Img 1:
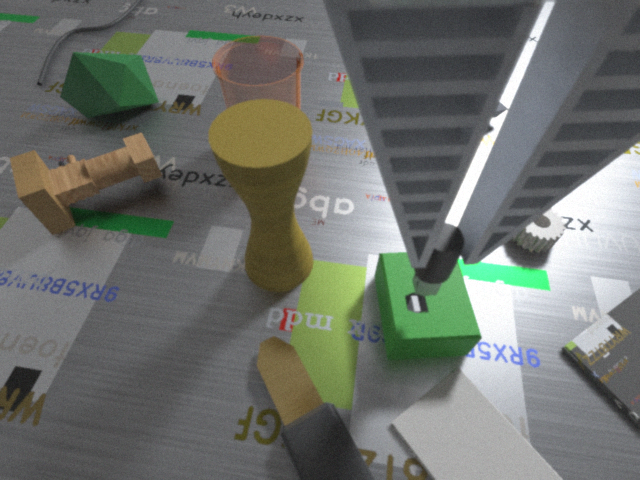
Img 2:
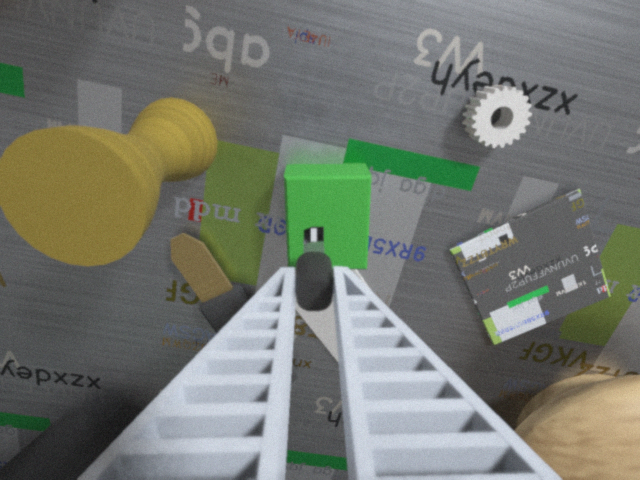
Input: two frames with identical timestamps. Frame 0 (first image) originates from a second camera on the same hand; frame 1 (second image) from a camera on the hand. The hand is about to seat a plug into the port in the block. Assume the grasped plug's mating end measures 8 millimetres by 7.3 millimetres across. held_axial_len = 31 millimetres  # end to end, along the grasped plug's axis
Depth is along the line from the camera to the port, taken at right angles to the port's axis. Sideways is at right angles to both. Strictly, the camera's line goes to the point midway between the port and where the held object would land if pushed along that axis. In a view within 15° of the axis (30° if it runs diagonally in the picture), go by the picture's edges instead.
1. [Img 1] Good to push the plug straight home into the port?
Yes. It's lined up and straight, so slide it straight in.
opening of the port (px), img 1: (416, 302)
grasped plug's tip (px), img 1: (423, 286)
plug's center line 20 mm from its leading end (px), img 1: (436, 256)
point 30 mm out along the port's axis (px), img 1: (434, 260)
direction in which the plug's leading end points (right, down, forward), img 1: [-0.01, 0.58, 0.82]
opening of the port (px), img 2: (313, 236)
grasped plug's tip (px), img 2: (313, 251)
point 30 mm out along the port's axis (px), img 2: (314, 274)
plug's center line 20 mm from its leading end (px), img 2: (314, 278)
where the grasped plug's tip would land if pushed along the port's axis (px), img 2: (313, 236)
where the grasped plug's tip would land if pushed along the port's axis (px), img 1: (416, 302)
